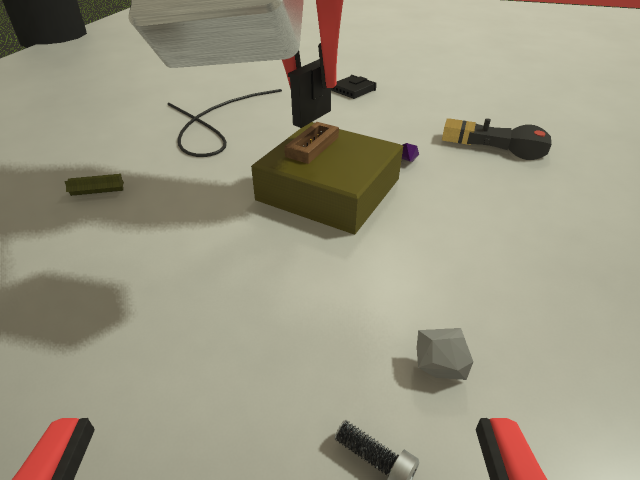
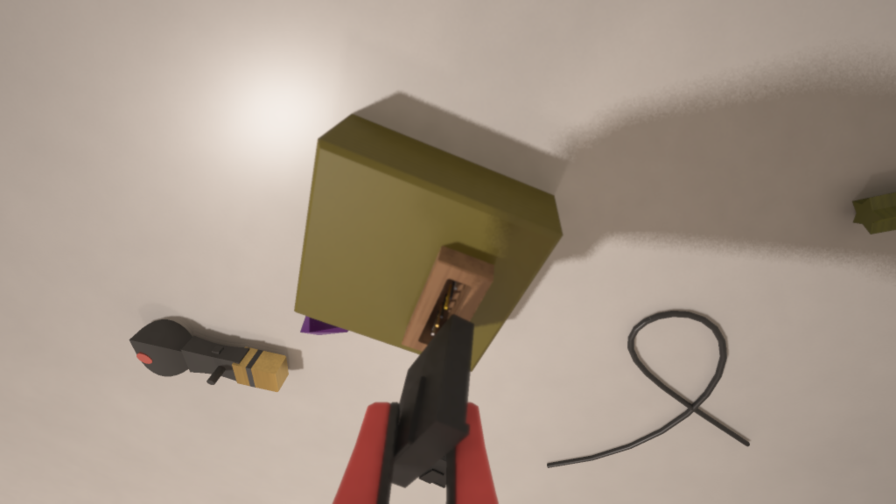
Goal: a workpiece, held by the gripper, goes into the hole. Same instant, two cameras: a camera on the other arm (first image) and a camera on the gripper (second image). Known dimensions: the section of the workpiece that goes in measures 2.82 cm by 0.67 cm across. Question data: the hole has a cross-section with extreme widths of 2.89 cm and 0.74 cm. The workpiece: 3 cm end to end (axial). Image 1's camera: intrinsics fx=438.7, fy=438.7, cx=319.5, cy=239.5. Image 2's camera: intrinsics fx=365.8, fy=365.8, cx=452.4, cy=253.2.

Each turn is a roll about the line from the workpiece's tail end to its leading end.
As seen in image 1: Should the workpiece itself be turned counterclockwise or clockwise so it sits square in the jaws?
counterclockwise
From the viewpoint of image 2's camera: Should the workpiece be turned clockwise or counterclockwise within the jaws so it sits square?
counterclockwise
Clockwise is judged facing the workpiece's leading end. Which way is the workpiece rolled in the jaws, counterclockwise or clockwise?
counterclockwise
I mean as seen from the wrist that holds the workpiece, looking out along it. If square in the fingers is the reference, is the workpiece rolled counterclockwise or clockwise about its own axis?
clockwise
